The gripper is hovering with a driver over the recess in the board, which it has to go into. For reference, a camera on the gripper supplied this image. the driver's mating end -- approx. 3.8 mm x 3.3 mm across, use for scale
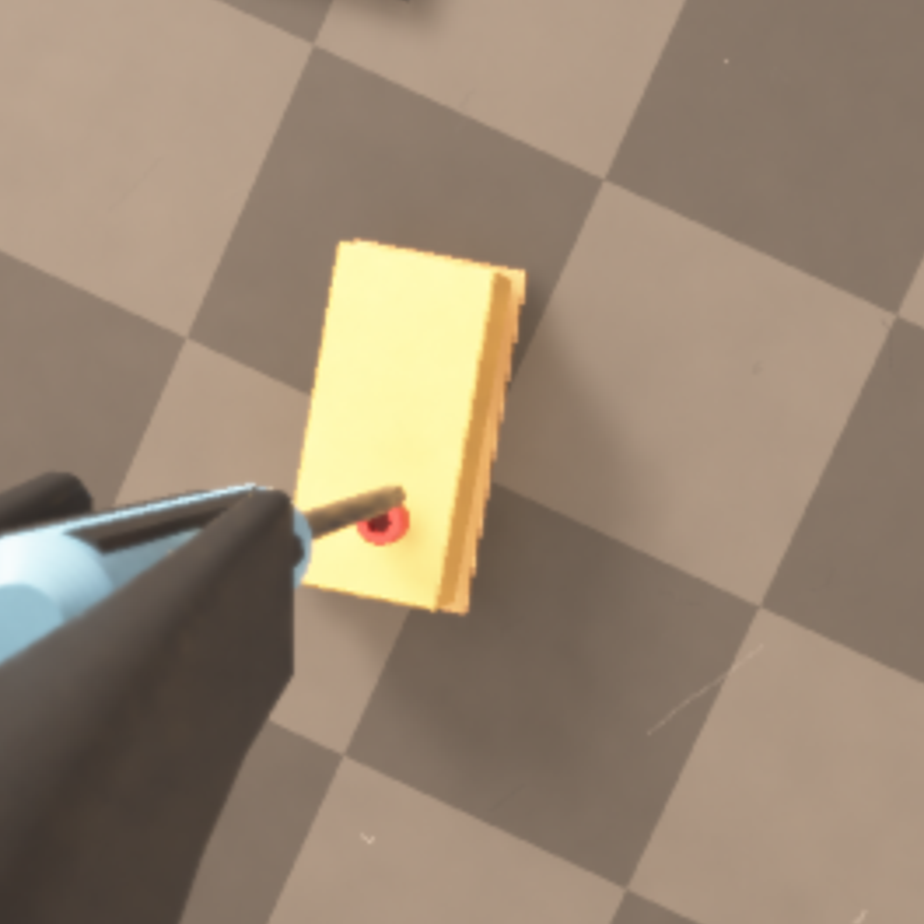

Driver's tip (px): (394, 495)
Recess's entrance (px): (378, 521)
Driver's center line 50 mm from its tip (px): (322, 521)
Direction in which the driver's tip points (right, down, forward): [0.00, -0.10, 1.00]
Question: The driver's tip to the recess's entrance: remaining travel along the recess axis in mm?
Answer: Unclear when looking along the axis: roughly 0 to 18 mm. A side view would help.
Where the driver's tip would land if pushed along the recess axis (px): (404, 494)
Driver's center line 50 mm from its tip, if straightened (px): (301, 509)
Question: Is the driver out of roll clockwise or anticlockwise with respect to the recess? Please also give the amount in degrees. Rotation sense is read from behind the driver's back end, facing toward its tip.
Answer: Unclear from this view: somewhere between 9.0 degrees clockwise and 25.0 degrees anticlockwise. A closer look or another angle would help.
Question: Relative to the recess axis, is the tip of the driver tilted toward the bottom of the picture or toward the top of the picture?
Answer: Up
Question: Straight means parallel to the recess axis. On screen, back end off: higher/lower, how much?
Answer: Lower, 1.7°
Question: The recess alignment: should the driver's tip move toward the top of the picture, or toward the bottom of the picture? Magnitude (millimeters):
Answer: Down, 4 mm
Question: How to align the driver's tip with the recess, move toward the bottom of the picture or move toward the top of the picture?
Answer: Down
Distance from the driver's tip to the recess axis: 6 mm
